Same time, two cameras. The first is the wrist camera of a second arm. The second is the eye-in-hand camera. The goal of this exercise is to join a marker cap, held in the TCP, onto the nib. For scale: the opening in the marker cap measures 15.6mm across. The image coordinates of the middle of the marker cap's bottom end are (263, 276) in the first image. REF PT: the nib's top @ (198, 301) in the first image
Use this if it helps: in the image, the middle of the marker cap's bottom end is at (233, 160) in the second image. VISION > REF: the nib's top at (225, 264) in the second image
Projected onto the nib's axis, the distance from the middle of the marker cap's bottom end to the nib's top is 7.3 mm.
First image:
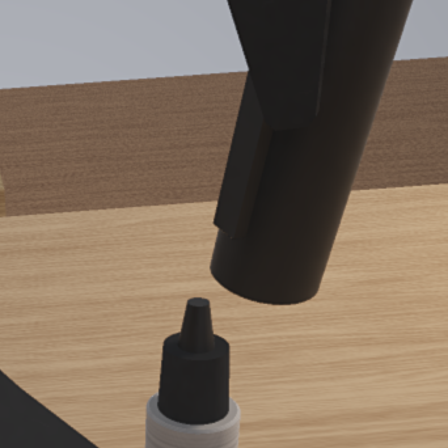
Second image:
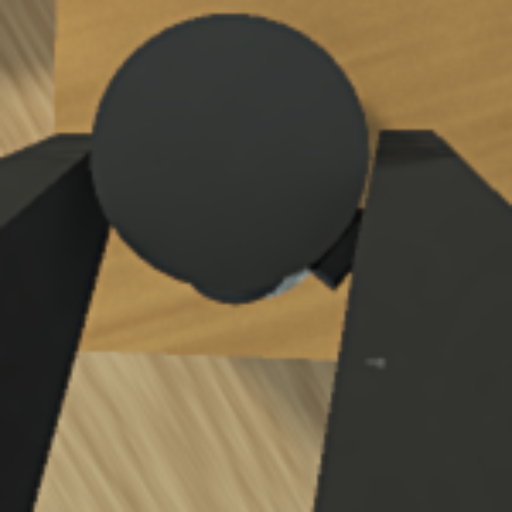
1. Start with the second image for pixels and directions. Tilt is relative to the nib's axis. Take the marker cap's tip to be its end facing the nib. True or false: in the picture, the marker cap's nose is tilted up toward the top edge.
False

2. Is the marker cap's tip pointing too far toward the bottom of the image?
Yes

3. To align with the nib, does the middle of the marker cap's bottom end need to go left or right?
left

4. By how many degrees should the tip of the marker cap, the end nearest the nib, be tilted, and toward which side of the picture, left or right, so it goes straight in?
6° to the right

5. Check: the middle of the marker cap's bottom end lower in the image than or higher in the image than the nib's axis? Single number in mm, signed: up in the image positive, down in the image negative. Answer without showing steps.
11.6

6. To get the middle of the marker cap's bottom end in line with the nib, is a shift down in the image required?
yes

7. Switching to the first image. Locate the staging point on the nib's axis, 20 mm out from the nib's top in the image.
(203, 200)

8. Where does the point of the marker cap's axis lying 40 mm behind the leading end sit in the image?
(325, 54)

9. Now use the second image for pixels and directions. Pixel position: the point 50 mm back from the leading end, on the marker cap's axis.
(231, 152)

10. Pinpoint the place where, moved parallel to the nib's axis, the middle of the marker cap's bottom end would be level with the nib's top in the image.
(241, 148)

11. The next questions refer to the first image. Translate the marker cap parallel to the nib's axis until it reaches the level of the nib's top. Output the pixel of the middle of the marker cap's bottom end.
(260, 313)

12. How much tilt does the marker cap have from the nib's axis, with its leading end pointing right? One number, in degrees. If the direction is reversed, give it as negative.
-9

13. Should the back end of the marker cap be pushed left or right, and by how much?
Left, 9°
